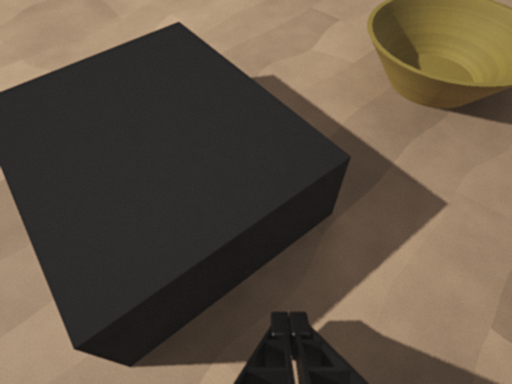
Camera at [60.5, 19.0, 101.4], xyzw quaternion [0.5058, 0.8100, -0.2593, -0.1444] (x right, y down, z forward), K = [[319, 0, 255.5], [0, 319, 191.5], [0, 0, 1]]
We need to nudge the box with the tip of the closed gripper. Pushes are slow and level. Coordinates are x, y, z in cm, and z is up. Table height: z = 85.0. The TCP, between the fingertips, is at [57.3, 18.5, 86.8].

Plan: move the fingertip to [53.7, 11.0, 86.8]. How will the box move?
It slides along with almost no turn.
